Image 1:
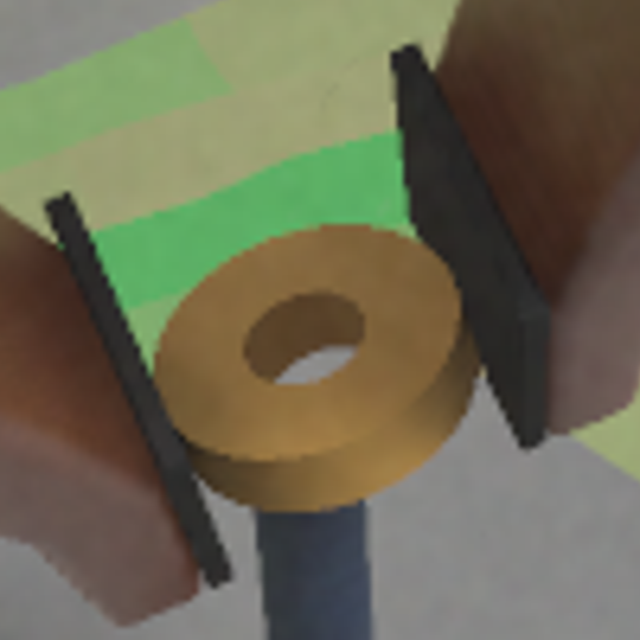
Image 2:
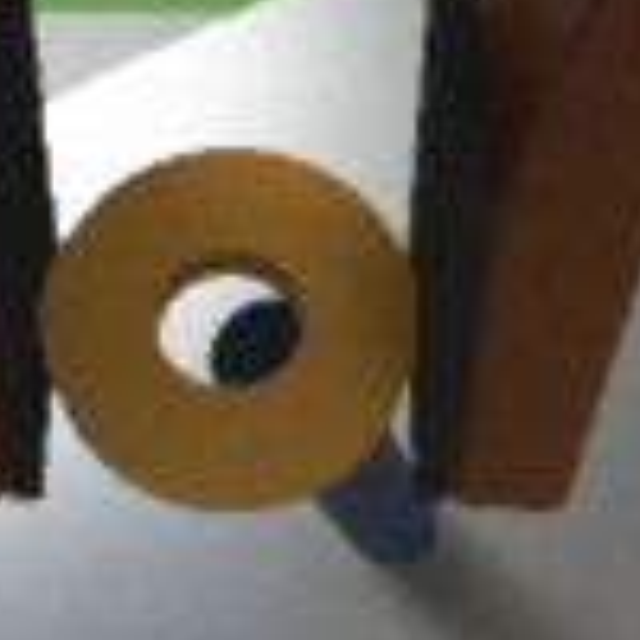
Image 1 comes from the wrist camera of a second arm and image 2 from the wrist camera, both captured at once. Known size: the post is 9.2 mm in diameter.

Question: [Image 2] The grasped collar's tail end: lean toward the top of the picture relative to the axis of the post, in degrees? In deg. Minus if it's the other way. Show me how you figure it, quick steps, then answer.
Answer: Leading end at (229, 342)
10 mm back along its center line: (230, 303)
If it were straight, that would be at (195, 299)
The difference has a component of 5.4 px toward the bottom of the picture
At about 14.49 px/mm, that's 5.4 / 14.49 = 0.4 mm
Its tail end leans asin(0.4 / 10) = 2° that way, so its leading end points toward the top of the picture
Final answer: -2
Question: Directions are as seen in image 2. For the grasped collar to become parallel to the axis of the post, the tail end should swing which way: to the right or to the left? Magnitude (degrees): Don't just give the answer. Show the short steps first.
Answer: Leading end at (229, 342)
10 mm back along its center line: (230, 303)
If it were straight, that would be at (195, 299)
The difference has a component of 34.4 px to the right
At about 15.5 px/mm, that's 34.4 / 15.5 = 2.2 mm
Its tail end leans asin(2.2 / 10) = 13° that way, so its leading end points to the left
Final answer: 13 deg left
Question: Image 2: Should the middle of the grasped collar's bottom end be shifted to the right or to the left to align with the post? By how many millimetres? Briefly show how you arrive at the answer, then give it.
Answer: Leading end at (229, 342), post at (270, 354)
Gap along the axis ≈ 3.4 mm
Pushed straight on, it lands at (240, 355)
Its miss has a component of 30.2 px to the left
Scale that way ≈ 14.13 px/mm
Offset = 30.2 / 14.13 = 2.1 mm
Final answer: 2.1 mm right
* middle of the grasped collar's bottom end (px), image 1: (327, 393)
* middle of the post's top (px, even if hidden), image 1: (303, 431)
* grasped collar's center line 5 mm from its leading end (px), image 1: (309, 350)
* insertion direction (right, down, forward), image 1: [0.07, 0.72, 0.69]
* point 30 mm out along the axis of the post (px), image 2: (162, 209)
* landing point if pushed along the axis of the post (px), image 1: (329, 424)
